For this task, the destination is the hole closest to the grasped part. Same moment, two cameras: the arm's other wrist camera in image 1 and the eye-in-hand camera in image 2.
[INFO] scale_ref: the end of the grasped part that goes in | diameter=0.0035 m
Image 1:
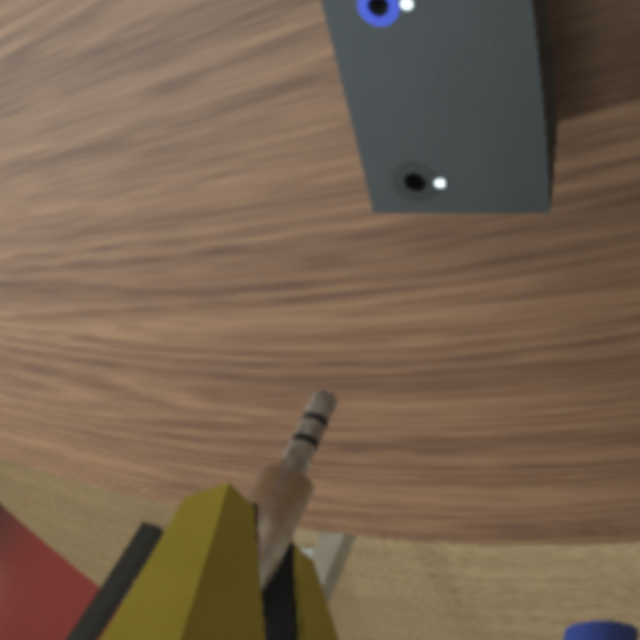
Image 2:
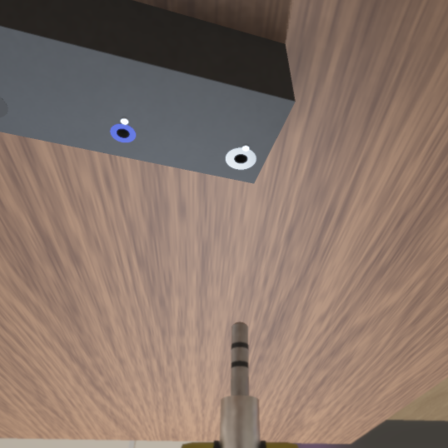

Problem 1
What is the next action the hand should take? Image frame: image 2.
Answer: It's lined up and straight, so push it straight in.
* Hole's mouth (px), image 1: [415, 182]
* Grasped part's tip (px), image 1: [326, 395]
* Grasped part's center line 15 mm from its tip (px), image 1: [284, 486]
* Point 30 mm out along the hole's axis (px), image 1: [370, 295]
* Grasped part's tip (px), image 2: [239, 324]
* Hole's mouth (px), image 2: [240, 158]
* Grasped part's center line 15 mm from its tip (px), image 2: [239, 406]
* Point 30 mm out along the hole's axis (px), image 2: [241, 243]
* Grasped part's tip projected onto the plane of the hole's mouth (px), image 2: [239, 158]
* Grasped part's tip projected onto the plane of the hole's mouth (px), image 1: [414, 180]
